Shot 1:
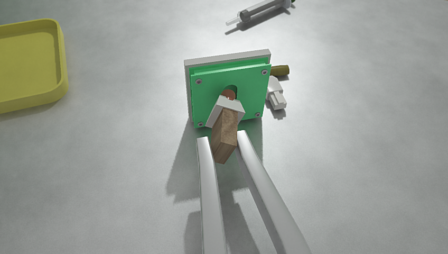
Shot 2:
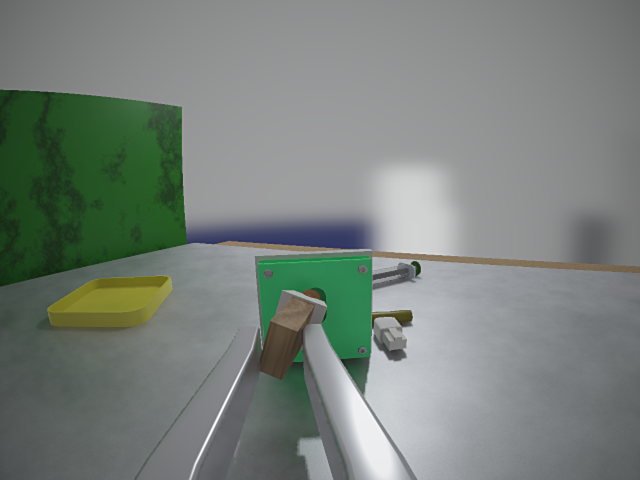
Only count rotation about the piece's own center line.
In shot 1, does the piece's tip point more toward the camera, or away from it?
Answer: Away
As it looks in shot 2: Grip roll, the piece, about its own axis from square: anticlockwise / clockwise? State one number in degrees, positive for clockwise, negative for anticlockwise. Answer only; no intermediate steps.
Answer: 19.0
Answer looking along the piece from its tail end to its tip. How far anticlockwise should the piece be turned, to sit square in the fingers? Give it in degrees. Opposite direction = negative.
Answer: 19.0
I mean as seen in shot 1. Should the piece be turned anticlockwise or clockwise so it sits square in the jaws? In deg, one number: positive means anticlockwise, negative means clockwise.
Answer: 19.0
